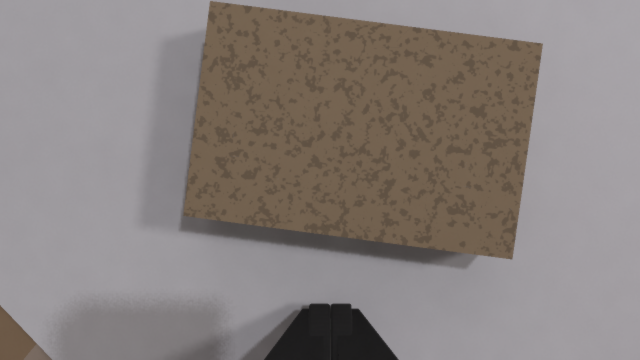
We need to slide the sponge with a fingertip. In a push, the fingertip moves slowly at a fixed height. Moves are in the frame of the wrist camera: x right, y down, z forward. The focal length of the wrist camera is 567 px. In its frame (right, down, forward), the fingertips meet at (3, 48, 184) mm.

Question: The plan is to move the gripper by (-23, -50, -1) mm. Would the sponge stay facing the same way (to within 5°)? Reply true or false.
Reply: false

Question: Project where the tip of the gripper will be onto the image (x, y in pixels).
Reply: (258, 173)

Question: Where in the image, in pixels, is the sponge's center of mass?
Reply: (359, 133)

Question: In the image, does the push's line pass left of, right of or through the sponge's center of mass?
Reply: Left of it
